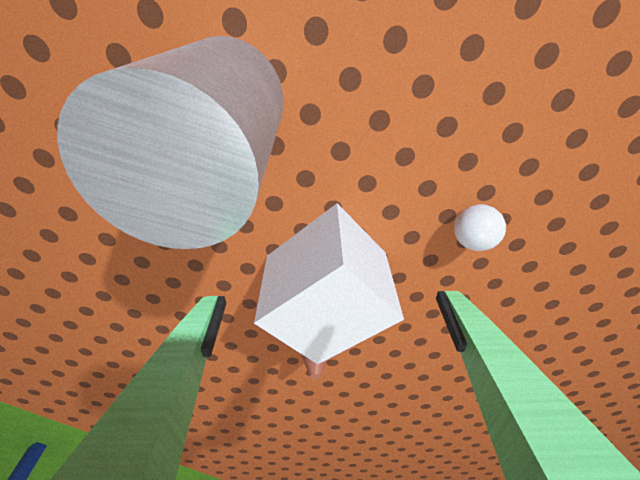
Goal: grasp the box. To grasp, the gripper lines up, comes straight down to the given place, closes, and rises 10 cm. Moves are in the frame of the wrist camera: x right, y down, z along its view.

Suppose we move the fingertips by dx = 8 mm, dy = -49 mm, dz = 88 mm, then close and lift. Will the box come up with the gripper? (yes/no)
no

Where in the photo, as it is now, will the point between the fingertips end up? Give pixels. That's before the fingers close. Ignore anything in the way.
(338, 194)

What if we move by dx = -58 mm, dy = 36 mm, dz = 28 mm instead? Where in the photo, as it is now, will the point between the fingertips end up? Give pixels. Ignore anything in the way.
(196, 367)

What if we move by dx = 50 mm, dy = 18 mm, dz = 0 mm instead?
(471, 346)

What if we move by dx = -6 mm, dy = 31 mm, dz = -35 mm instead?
(311, 444)

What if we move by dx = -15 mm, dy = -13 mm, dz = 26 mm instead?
(295, 257)
